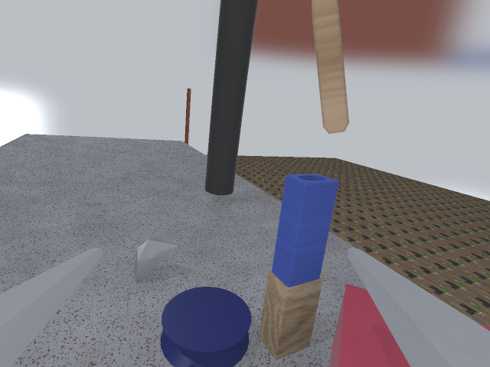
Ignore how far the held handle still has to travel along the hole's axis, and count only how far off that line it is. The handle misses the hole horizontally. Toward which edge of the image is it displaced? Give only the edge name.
right
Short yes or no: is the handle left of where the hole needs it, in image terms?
No
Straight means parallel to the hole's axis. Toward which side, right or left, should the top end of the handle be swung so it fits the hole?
right
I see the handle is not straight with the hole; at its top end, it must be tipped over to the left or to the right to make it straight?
It must be tipped to the right.
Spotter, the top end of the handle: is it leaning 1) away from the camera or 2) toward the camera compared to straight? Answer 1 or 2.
1
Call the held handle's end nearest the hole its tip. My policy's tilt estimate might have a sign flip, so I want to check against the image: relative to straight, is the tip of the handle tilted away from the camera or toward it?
The tip is tilted toward the camera.
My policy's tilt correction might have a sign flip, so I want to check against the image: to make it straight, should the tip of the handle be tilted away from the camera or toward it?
The tip should be tilted away from the camera.
